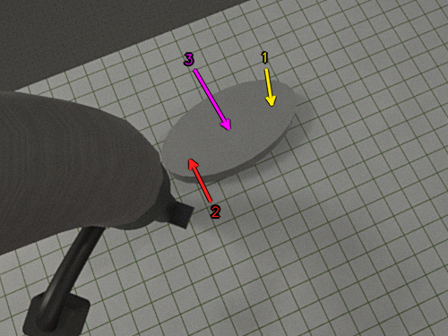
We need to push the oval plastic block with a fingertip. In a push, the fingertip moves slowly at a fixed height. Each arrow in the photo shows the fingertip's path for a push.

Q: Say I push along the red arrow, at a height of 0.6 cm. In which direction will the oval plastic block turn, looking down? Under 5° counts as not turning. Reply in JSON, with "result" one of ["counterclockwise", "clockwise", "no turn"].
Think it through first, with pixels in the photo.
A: The push goes from (210, 200) to (190, 160).
In the photo, it goes mostly up.
The center of mass is at (230, 131).
The push's line passes left of the center of mass.
Pushing up, left of the center of mass, turns it clockwise.
Answer: {"result": "clockwise"}
